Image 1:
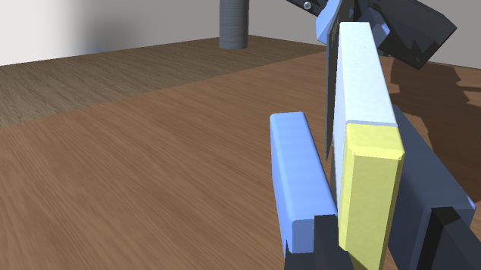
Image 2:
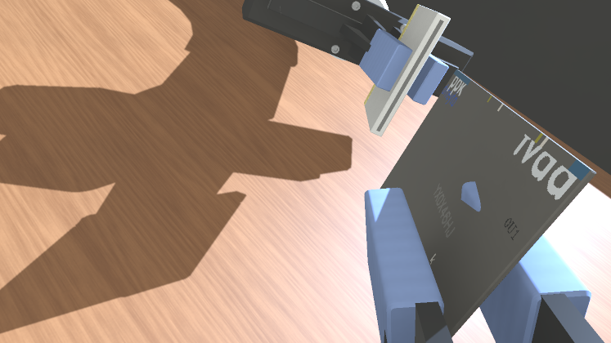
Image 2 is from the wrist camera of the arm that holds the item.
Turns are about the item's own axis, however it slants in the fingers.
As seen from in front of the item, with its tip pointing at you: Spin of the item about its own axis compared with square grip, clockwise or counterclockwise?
counterclockwise
